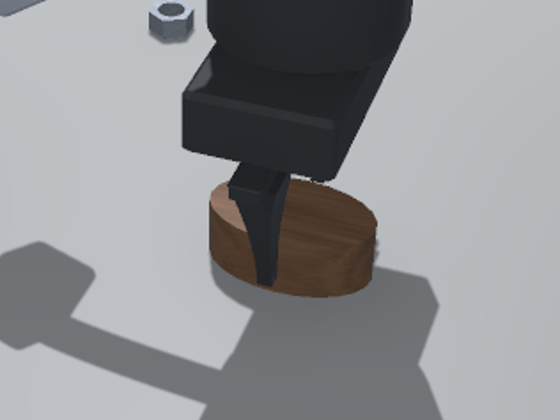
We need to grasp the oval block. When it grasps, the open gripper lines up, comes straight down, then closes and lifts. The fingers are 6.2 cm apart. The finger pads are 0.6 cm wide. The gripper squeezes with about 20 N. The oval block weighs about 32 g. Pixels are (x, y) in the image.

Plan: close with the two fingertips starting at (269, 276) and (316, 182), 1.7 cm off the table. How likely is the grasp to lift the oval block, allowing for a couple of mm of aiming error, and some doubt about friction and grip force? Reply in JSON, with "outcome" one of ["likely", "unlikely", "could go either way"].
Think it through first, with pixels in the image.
Way in: clear.
The fingers overlap it by 0.8 cm from their tips.
Width at the pads: 4.0 cm
Once gripped, the pads press on it head-on.
Weight: about 32 g
Center of mass: (291, 235), 0.1 cm horizontally from the middle of where it's gripped
The pads can hold that.
Answer: {"outcome": "likely"}
